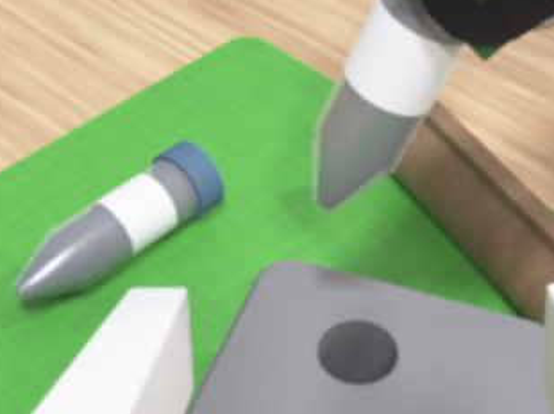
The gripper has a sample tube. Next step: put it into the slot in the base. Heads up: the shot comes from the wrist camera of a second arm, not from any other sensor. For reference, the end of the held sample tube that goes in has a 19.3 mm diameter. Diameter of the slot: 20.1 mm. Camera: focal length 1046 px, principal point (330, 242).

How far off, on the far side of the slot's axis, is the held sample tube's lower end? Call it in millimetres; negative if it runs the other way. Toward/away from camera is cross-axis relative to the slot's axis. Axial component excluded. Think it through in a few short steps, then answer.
Tip at (324, 205), slot at (357, 351)
Gap along the axis ≈ 42.7 mm
Pushed straight in, it lands at (319, 327)
Its miss has a component of 22.2 px further from the camera
Scale that way ≈ 3.17 px/mm
Offset = 22.2 / 3.17 = 7.0 mm
So: +7.0
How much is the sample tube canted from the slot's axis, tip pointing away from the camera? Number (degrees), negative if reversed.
-5
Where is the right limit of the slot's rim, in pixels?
(398, 354)
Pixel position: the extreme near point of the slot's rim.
(356, 385)
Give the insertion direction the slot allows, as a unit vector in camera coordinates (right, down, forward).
[-0.03, 0.69, 0.72]
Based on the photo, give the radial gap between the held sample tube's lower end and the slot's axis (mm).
12.0 mm
